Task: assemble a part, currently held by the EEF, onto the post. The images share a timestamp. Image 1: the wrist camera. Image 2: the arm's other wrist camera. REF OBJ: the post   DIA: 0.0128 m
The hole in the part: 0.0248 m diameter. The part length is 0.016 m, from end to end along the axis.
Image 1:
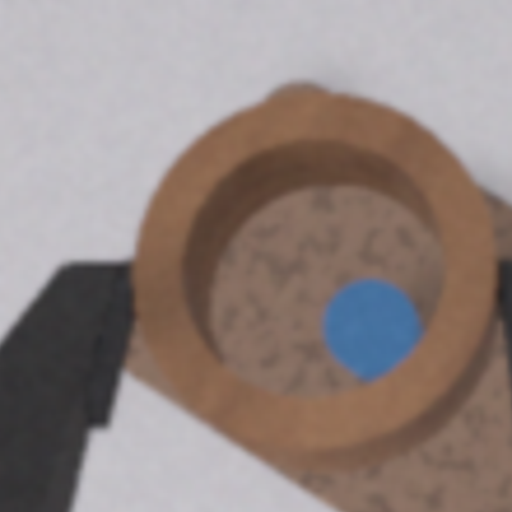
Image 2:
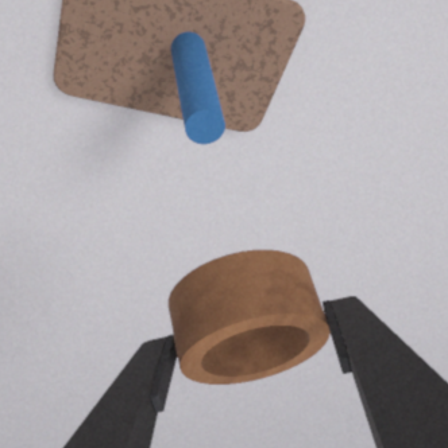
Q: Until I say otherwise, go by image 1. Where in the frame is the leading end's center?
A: (331, 303)
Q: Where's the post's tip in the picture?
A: (370, 326)
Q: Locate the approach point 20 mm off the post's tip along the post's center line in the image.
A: (360, 315)
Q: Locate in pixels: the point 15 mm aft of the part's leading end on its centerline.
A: (314, 268)
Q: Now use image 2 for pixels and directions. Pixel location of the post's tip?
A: (205, 127)
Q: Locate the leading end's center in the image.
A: (239, 291)
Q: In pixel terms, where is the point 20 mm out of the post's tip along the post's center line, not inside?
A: (214, 168)
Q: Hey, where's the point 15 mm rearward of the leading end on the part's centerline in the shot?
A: (254, 348)
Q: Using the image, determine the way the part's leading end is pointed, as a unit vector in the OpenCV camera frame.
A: [-0.24, -0.83, 0.50]
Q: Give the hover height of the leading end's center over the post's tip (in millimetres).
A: 67.6 mm
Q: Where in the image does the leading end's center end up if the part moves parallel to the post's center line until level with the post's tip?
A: (203, 122)
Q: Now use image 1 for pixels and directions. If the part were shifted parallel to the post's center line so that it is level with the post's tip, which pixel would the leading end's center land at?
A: (369, 343)
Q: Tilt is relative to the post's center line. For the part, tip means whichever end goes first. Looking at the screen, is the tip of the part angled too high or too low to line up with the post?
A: Too low
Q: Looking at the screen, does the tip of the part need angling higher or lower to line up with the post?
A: Higher
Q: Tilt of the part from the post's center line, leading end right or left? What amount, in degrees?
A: Right, 2 deg
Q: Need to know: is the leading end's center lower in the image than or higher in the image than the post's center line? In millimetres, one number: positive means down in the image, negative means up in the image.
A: 2.3
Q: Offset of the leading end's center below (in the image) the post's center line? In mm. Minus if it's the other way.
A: 2.3
